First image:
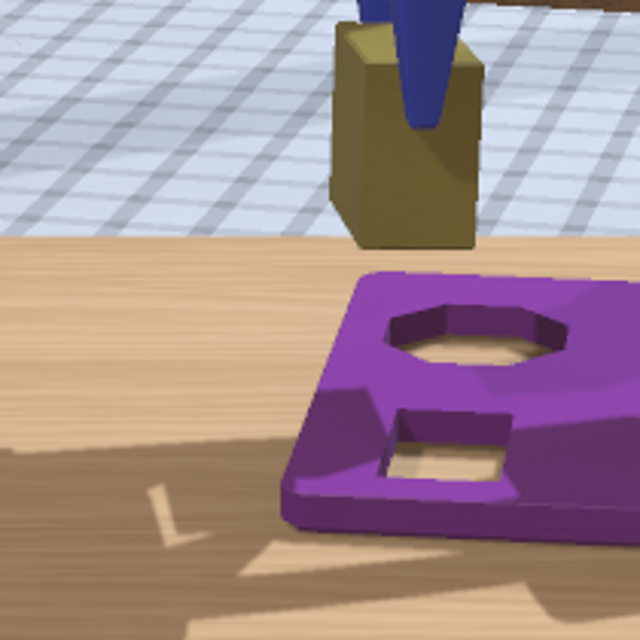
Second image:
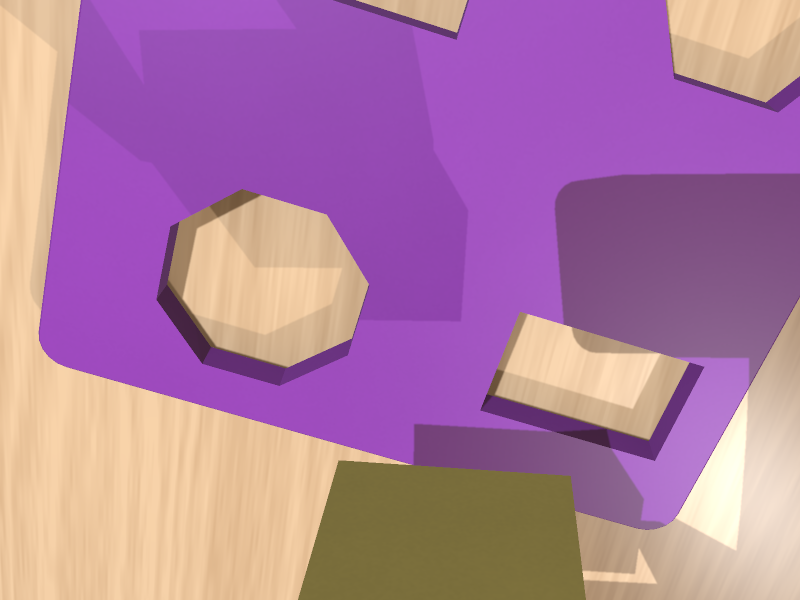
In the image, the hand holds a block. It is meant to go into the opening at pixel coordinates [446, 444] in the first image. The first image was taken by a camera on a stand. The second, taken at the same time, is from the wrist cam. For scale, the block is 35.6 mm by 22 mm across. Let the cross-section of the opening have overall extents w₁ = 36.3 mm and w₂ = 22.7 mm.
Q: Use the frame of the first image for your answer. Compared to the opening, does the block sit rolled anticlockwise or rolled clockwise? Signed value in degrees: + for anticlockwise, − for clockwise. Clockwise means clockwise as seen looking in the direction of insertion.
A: +16

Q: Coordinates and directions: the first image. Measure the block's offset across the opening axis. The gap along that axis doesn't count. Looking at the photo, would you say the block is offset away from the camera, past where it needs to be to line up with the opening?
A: Yes

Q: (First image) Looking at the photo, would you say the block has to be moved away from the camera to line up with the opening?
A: No

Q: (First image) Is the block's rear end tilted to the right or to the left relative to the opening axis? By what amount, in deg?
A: Right, 2 degrees

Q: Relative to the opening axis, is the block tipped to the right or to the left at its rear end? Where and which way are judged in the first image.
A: Right

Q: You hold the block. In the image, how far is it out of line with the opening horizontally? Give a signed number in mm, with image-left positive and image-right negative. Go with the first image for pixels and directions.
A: +9 mm

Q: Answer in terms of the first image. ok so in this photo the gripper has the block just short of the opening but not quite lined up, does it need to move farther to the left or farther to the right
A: farther to the right

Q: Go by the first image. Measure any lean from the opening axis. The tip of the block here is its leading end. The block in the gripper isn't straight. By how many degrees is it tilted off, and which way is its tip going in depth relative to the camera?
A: 2°, tip toward the camera
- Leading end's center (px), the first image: (400, 226)
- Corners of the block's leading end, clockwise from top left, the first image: (332, 203), (437, 203), (471, 249), (361, 250)
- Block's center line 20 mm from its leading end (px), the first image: (404, 122)
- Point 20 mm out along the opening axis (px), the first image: (448, 343)
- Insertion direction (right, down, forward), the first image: [-0.01, 0.92, 0.39]
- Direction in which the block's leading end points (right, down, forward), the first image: [-0.05, 0.94, 0.35]
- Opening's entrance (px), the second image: (589, 389)
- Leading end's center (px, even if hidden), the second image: (451, 523)
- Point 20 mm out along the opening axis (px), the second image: (604, 451)
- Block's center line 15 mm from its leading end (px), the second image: (445, 589)
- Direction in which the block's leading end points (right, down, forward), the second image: [0.10, -0.40, 0.91]
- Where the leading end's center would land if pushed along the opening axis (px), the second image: (454, 403)
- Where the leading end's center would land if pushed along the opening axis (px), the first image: (399, 399)

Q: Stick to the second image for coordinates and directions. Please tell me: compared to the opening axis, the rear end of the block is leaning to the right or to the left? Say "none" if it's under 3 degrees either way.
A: none
